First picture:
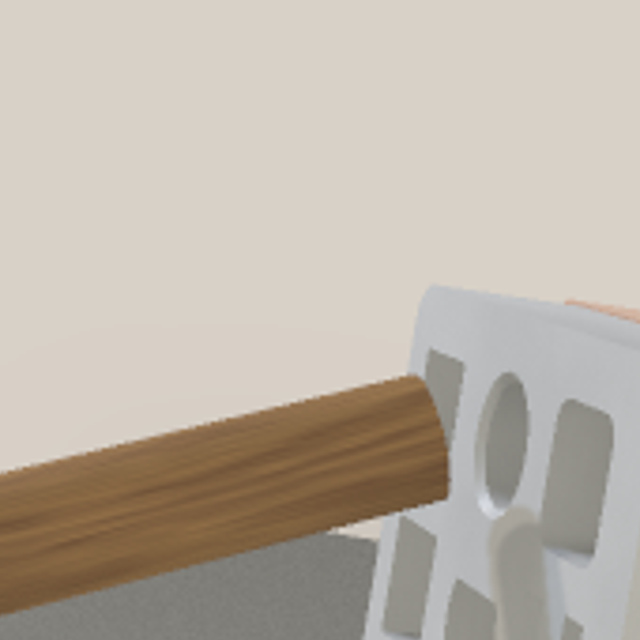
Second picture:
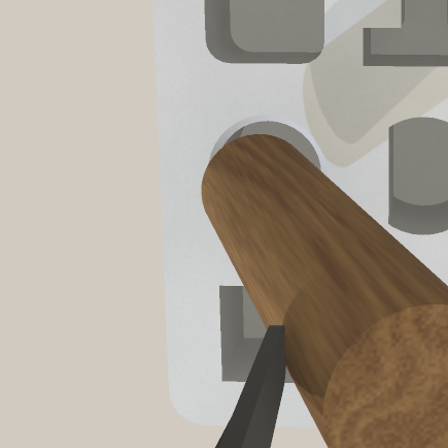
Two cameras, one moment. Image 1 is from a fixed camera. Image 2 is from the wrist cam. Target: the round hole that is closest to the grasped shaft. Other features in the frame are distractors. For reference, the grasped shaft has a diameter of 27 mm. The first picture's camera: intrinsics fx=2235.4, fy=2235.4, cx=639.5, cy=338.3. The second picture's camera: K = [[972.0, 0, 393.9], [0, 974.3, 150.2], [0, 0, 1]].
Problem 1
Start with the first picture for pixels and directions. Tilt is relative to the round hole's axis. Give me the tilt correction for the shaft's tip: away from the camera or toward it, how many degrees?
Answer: Away from the camera, 4°
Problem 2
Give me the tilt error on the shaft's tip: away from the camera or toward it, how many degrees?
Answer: Toward the camera, 4°
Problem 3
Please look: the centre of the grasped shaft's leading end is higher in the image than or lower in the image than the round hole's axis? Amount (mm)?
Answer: lower, 0.2 mm
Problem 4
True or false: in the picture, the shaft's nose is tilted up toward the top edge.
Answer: True
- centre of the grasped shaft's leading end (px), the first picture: [428, 437]
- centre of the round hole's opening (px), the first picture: [500, 445]
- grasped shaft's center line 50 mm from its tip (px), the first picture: [191, 496]
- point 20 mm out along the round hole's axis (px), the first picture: [410, 434]
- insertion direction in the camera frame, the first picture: [0.91, 0.13, 0.40]
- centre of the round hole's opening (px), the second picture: [267, 174]
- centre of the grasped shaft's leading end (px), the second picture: [257, 188]
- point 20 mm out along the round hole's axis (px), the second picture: [253, 192]
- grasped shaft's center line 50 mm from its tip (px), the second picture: [305, 250]
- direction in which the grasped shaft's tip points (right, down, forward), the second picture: [-0.32, -0.20, 0.93]
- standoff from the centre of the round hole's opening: 16.0 mm
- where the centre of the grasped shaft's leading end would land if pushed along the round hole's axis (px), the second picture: [268, 174]
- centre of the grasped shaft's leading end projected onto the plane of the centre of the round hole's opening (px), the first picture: [500, 445]
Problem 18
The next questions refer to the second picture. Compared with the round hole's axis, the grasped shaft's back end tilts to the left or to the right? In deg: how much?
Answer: right, 21°
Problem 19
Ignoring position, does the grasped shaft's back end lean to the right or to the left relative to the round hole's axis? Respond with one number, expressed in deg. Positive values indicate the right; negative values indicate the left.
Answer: +21
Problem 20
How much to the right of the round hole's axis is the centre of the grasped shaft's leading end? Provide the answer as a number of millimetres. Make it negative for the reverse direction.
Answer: +0.2
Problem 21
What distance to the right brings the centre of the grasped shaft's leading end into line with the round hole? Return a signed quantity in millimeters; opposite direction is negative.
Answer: -0.2
